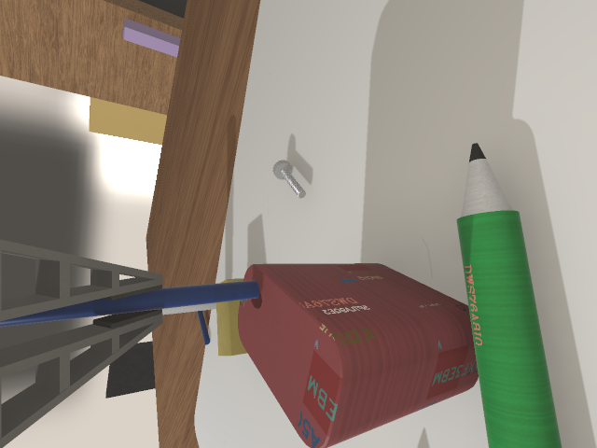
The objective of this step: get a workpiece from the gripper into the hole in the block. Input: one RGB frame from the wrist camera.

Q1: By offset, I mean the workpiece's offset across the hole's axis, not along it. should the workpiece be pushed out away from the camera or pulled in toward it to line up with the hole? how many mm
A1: pushed out away from the camera, 1 mm

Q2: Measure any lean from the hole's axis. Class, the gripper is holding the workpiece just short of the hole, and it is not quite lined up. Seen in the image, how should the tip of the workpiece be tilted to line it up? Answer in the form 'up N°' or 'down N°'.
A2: down 2°

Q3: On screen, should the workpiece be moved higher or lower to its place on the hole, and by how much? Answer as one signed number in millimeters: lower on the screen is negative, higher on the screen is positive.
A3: -2 mm

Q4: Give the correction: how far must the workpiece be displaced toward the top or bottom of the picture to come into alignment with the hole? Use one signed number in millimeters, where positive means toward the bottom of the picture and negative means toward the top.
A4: +2 mm

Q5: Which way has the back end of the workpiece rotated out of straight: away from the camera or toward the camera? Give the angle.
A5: Away from the camera, 7°

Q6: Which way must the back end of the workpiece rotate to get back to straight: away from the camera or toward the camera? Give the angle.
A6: Toward the camera, 7°

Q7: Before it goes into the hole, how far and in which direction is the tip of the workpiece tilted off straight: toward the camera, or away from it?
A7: 7° toward the camera
